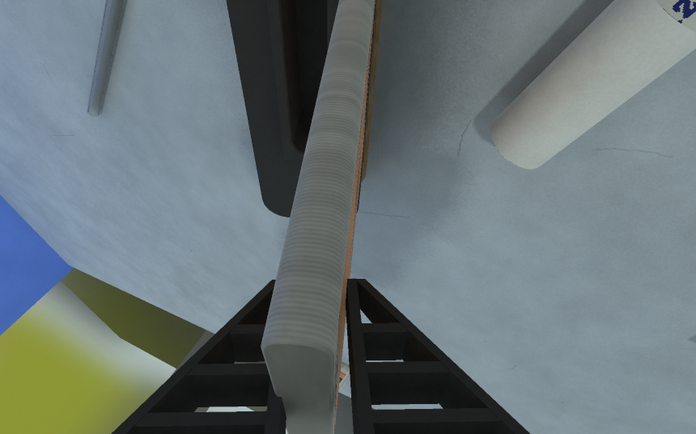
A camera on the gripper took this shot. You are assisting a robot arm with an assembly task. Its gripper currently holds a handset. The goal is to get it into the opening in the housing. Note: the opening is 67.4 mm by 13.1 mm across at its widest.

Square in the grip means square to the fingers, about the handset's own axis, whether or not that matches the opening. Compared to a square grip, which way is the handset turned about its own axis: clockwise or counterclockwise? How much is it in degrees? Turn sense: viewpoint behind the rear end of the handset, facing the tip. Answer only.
counterclockwise, 1 degree
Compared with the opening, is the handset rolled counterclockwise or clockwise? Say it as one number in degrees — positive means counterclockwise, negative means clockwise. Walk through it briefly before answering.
Across its tip, its midline runs from [343, 76] to [367, 78]
Matched to the opening, that would run from [343, 76] to [367, 78]
So it's rolled about 0°
Answer: 0
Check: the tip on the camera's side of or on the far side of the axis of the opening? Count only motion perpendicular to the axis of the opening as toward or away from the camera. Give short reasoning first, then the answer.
Tip at [355, 77], opening at [306, 71]
Gap along the axis ≈ 2.7 mm
Pushed straight in, it lands at [356, 72]
Its miss has a component of 10.0 px towards the camera
Scale that way ≈ 2.97 px/mm
Offset = 10.0 / 2.97 = 3.4 mm
Answer: camera's side
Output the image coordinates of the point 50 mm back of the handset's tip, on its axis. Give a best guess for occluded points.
[338, 196]
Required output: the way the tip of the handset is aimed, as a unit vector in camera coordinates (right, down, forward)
[0.12, -0.79, 0.61]
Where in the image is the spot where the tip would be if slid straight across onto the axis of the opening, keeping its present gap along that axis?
[305, 75]
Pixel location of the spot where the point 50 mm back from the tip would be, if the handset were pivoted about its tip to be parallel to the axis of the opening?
[338, 196]
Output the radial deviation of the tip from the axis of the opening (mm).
15.5 mm
